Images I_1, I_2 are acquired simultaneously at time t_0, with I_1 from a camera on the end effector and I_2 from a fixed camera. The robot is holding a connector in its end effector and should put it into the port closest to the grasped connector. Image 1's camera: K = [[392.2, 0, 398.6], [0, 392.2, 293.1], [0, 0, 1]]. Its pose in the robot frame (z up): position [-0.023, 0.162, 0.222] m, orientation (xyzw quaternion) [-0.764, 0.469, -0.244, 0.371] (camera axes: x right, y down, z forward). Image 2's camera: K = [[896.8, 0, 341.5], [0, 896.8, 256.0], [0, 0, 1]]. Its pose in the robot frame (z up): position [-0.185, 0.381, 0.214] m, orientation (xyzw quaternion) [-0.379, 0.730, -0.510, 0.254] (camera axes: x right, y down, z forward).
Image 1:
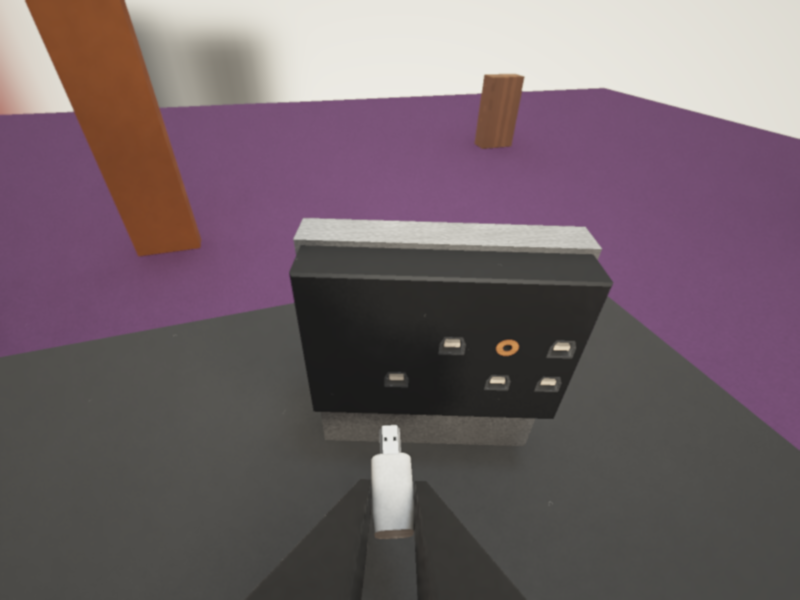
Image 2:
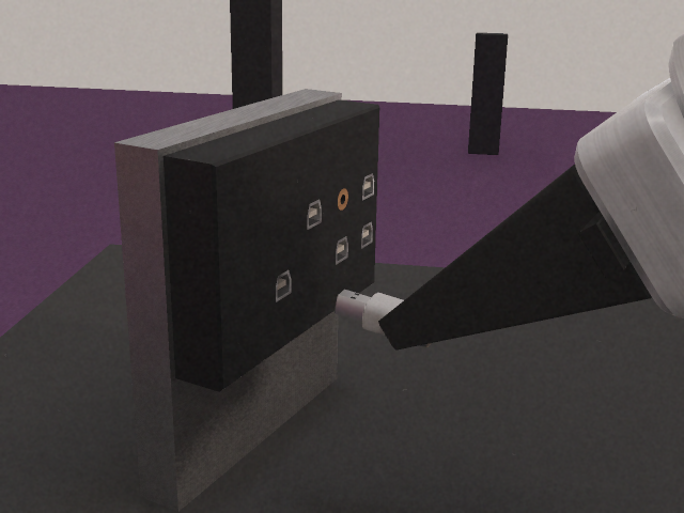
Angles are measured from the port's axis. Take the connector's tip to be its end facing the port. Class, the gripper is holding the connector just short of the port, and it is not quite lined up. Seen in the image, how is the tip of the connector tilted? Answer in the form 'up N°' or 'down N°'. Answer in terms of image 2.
up 4.1°

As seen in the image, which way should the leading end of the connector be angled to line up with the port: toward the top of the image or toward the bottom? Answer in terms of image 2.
bottom

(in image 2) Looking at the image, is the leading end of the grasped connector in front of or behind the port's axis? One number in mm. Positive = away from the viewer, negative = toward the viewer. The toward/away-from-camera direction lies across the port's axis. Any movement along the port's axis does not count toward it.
-2.1

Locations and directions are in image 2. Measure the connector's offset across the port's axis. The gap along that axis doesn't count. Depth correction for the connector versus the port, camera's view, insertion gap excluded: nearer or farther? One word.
farther

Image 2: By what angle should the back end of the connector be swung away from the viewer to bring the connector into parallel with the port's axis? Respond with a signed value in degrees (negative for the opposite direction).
-7.3

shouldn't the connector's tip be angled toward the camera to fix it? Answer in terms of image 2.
no

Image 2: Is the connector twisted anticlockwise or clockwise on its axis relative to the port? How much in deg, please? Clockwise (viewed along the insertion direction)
0.0°
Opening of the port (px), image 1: [396, 379]
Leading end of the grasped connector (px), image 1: [389, 429]
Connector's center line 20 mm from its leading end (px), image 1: [391, 481]
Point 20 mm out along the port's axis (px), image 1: [395, 417]
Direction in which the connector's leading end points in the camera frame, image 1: [-0.06, -0.70, 0.71]
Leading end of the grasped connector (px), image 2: [339, 300]
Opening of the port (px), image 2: [283, 285]
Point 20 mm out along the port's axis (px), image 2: [328, 296]
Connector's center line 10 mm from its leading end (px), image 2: [364, 308]
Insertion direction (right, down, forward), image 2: [-0.87, -0.18, 0.45]
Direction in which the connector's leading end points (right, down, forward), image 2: [-0.90, -0.27, 0.34]
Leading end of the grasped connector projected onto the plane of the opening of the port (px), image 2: [280, 286]
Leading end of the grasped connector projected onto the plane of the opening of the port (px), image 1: [391, 379]
